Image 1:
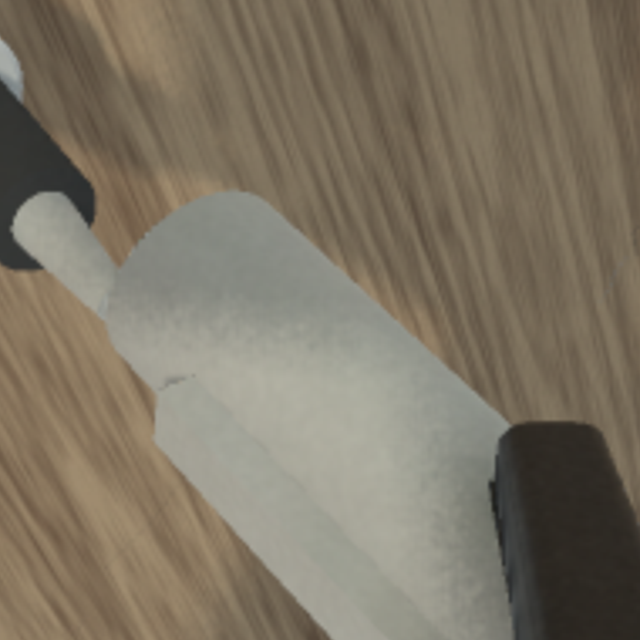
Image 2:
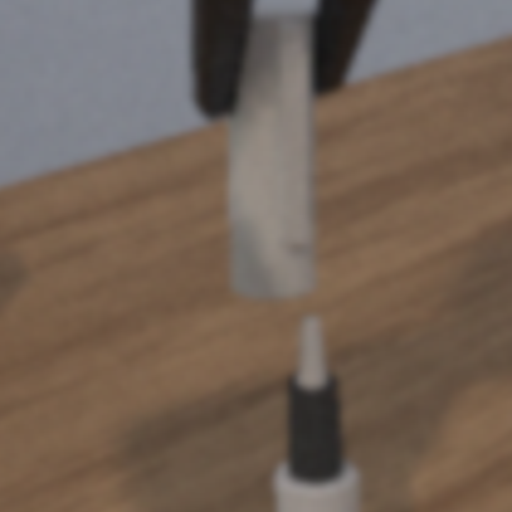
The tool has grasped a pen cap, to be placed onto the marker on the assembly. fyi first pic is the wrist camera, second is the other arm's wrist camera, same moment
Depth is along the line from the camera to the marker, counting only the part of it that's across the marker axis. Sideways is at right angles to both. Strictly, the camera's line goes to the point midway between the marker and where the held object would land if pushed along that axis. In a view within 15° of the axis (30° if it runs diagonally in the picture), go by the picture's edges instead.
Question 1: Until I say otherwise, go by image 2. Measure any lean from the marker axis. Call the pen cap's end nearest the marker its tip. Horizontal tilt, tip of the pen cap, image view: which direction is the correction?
Right

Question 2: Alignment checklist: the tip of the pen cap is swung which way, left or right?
left

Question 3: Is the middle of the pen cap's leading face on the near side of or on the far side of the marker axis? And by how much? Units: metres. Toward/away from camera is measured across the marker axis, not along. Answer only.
0.0002 m to the far side

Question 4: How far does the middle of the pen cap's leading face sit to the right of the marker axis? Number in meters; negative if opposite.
-0.0054
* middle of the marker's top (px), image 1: (116, 304)
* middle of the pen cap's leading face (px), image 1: (192, 277)
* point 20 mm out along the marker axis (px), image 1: (281, 490)
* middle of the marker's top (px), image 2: (310, 319)
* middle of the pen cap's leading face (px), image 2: (274, 288)
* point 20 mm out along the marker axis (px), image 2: (305, 198)
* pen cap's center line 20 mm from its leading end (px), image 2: (271, 163)
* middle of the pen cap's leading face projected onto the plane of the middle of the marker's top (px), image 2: (275, 320)
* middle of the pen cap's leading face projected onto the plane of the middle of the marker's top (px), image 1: (150, 233)

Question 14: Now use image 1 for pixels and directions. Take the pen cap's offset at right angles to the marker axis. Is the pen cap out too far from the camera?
No

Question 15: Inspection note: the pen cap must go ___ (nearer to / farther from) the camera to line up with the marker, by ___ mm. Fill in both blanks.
Farther from, 2.7 mm
